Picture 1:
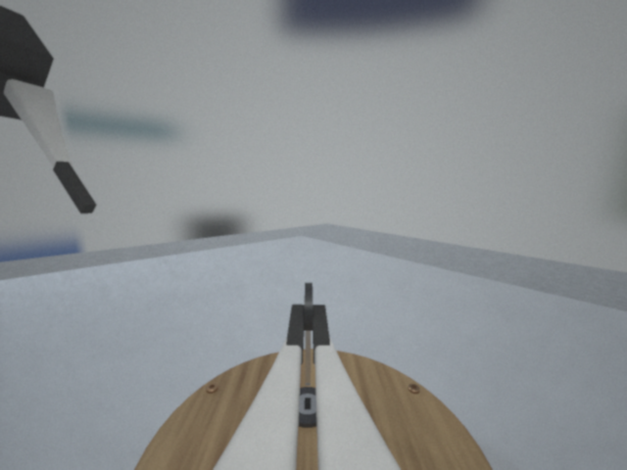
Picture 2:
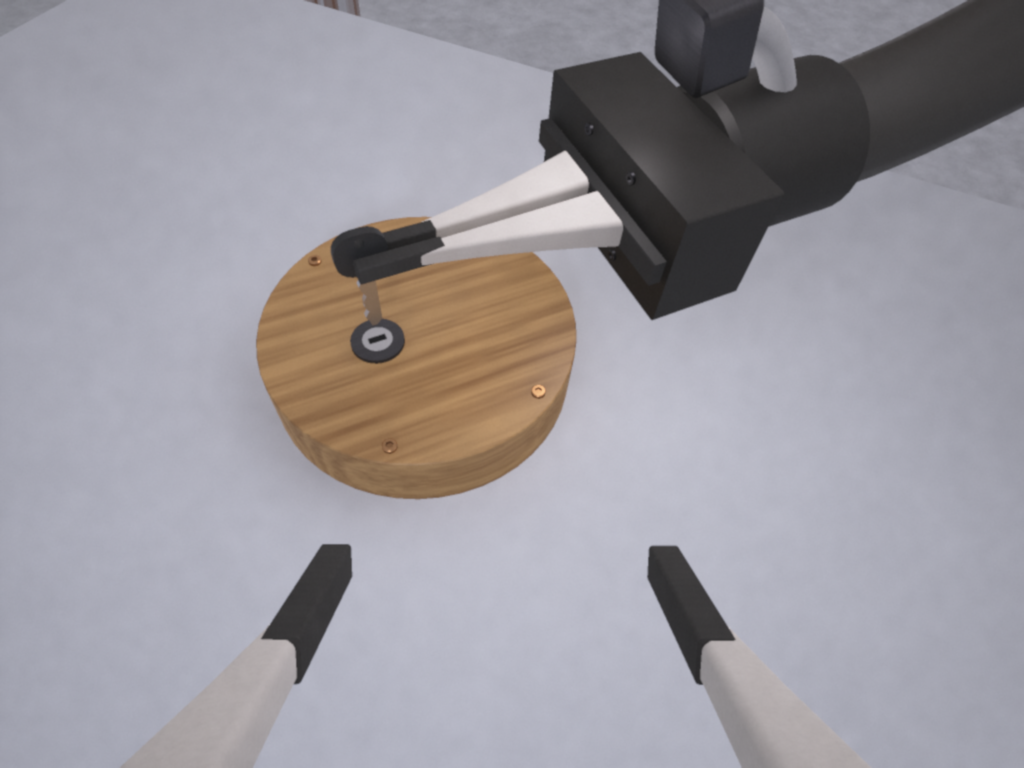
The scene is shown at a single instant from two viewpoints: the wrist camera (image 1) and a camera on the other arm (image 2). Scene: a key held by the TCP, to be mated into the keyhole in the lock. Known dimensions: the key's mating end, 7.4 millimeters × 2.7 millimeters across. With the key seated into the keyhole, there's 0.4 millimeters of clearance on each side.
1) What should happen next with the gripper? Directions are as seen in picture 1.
It's lined up and straight, so slide it straight in.
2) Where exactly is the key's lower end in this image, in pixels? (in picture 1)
(307, 383)
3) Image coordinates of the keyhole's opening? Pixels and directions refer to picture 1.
(307, 403)
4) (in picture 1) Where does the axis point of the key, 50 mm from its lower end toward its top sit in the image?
(308, 289)
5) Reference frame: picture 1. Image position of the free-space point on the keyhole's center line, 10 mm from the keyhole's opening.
(307, 386)
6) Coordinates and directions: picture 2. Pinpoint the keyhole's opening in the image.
(377, 338)
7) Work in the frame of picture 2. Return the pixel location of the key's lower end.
(374, 322)
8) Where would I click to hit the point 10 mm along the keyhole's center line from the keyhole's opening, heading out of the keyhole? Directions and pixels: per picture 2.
(374, 324)
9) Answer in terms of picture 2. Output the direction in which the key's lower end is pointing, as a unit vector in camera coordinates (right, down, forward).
[-0.05, 0.56, 0.83]
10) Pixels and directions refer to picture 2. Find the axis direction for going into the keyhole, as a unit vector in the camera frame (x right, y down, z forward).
[-0.05, 0.56, 0.83]
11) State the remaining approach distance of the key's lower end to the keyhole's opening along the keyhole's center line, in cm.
1.15 cm
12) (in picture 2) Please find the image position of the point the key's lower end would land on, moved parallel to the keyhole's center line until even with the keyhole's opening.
(377, 339)
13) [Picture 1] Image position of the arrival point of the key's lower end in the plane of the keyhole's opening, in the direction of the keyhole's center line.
(307, 403)
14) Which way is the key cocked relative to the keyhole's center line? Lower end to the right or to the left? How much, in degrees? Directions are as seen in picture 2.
0°
